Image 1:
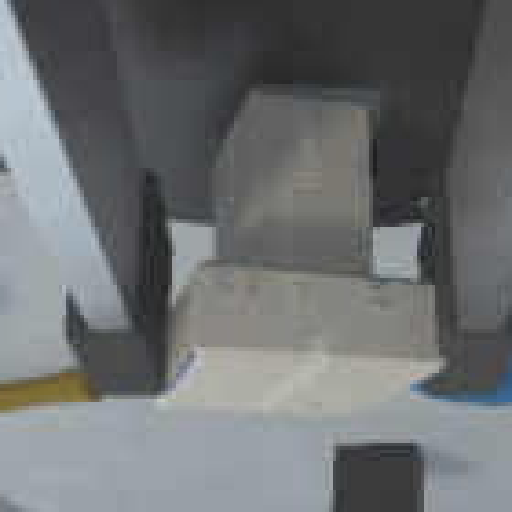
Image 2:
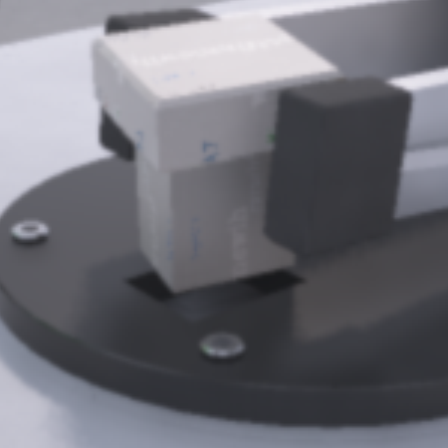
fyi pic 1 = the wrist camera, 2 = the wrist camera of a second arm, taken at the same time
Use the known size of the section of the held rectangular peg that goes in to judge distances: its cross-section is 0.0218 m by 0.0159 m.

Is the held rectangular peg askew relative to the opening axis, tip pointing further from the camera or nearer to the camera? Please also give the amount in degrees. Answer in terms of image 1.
6° nearer
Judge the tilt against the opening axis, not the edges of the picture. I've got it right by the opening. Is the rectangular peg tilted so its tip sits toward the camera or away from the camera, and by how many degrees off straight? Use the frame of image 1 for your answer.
Tip toward the camera, 6°
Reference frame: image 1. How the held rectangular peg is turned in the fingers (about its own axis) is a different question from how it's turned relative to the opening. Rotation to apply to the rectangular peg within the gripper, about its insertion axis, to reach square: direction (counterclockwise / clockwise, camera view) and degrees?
counterclockwise, 16°
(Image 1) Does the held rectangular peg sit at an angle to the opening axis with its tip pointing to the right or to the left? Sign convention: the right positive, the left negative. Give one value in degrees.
-4
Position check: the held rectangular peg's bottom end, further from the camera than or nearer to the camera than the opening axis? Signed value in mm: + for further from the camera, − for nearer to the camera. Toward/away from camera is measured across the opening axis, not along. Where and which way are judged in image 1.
-3.2
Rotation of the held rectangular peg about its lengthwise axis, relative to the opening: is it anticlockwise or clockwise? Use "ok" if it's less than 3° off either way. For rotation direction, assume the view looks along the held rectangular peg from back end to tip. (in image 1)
clockwise
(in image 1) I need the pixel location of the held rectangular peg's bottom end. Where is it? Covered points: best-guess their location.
[286, 135]
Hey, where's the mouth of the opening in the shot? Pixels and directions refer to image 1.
[314, 136]
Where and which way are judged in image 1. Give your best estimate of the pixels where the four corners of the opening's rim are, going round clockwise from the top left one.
[244, 84], [387, 90], [374, 182], [251, 176]
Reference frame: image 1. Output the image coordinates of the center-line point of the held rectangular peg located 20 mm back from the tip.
[288, 267]
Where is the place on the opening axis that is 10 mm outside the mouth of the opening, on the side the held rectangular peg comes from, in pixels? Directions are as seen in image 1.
[311, 195]
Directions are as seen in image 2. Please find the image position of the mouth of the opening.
[215, 280]
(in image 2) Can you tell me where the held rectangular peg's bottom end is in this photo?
[216, 256]
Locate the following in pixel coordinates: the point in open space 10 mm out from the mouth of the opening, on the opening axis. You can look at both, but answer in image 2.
[217, 225]
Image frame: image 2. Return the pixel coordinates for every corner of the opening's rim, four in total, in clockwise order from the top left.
[121, 280], [235, 245], [308, 281], [192, 321]
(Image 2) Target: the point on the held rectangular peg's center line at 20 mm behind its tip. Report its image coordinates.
[215, 150]
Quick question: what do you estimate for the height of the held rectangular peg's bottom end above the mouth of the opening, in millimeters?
2.2
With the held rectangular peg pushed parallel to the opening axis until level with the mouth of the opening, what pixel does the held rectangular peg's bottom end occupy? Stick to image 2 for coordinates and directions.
[216, 268]
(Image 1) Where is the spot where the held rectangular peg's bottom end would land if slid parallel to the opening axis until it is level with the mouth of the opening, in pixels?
[287, 122]
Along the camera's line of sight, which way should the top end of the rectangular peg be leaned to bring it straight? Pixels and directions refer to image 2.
Away from the camera
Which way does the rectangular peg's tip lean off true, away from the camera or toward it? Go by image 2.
Away
